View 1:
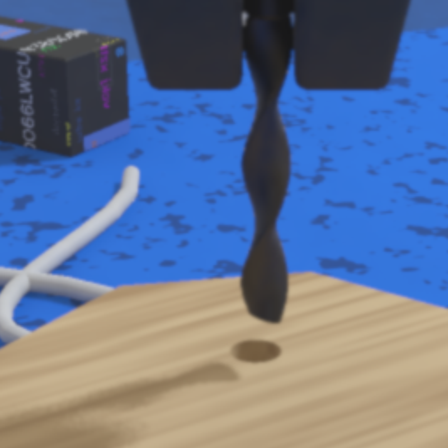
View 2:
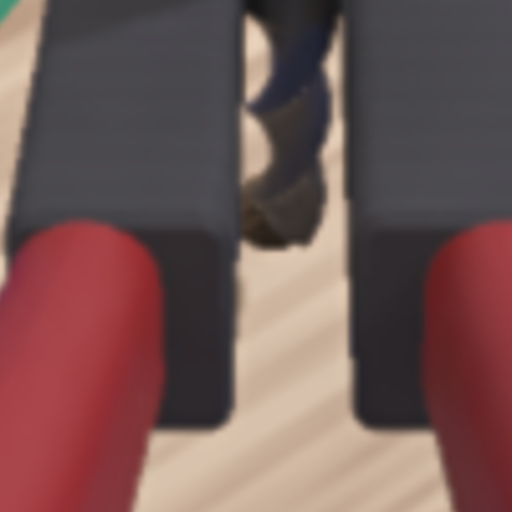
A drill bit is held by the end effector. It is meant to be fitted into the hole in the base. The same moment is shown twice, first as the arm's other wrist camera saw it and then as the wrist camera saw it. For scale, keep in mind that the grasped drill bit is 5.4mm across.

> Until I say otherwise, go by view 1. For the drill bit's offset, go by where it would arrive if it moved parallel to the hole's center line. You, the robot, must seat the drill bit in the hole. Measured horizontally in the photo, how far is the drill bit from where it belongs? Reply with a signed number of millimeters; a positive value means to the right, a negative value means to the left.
+1 mm
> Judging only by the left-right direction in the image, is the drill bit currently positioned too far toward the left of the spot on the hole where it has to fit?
No
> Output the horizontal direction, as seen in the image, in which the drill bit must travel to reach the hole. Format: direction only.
left
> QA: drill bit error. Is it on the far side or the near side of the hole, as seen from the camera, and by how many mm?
Near side, 2 mm
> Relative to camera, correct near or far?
Far
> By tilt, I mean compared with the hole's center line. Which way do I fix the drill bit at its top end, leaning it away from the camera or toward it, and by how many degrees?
Toward the camera, 2.5°
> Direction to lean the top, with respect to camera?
Toward the camera.
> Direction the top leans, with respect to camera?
Away from the camera.
